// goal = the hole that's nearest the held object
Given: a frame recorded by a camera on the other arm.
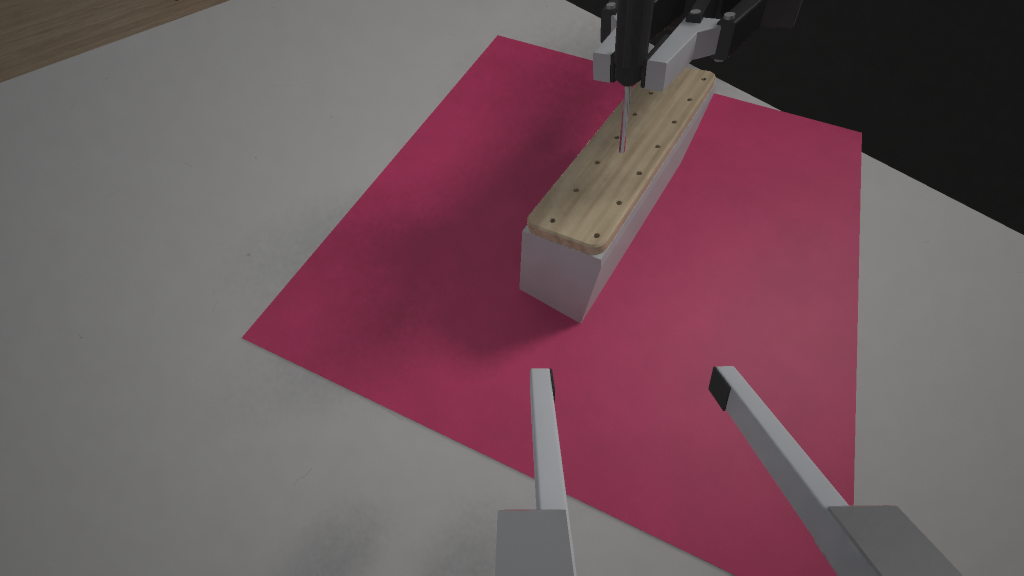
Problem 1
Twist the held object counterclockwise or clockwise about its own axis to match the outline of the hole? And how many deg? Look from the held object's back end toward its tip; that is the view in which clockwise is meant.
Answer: Hard to tell from this view: somewhere between 32.0° clockwise and 33.0° counterclockwise. I'd look again from closer, or from another side.
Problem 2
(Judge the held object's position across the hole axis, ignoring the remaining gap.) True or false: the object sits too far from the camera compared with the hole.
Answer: False
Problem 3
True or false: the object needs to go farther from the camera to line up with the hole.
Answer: True
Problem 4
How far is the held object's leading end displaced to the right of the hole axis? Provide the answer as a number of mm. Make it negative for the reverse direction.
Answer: 0
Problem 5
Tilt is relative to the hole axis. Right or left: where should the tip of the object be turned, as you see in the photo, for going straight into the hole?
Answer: right
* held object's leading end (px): (621,151)
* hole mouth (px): (618,202)
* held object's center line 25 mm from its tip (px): (626,107)
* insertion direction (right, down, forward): [0.15, 0.59, 0.80]
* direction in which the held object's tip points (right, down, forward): [0.12, 0.59, 0.79]
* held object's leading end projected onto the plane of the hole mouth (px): (618,206)
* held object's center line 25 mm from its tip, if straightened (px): (624,108)
